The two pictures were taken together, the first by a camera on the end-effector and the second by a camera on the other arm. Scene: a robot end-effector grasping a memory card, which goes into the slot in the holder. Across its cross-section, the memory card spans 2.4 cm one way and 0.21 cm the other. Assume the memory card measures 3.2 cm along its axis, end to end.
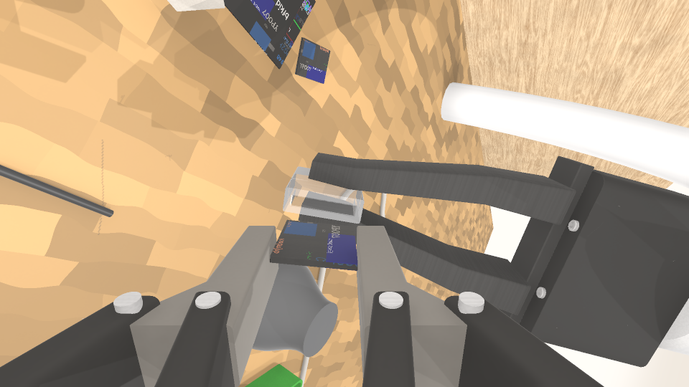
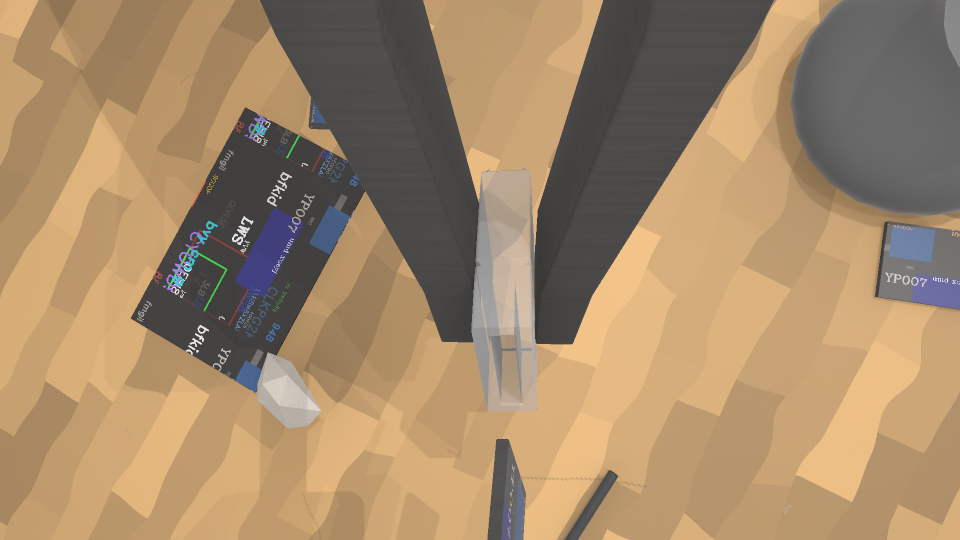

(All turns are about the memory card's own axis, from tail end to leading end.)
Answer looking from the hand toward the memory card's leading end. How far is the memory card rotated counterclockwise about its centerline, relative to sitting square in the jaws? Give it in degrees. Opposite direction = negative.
-6

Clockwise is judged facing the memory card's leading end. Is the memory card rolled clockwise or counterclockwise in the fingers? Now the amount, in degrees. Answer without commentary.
Counterclockwise, 6 degrees

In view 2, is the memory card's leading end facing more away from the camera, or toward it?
Away

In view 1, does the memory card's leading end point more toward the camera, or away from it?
Away

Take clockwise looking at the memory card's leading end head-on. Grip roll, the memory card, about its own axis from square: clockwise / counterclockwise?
Counterclockwise
